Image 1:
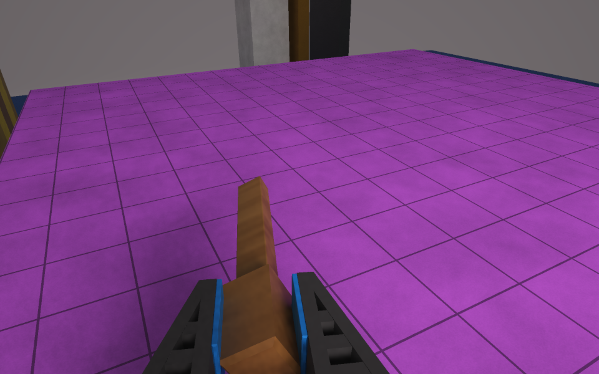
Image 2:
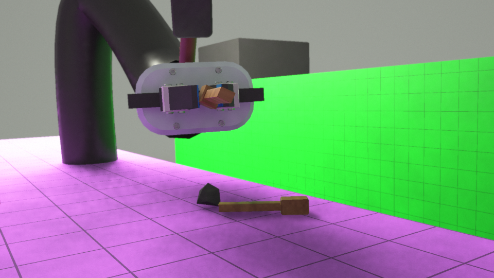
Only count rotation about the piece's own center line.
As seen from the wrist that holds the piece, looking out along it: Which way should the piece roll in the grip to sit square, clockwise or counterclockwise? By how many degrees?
Clockwise, 27°
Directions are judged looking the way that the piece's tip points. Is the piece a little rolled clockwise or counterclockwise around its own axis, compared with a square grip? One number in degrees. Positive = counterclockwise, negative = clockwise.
+27
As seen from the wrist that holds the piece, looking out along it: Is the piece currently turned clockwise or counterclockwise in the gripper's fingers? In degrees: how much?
Counterclockwise, 27°
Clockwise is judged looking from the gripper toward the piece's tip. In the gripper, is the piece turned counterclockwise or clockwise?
Counterclockwise
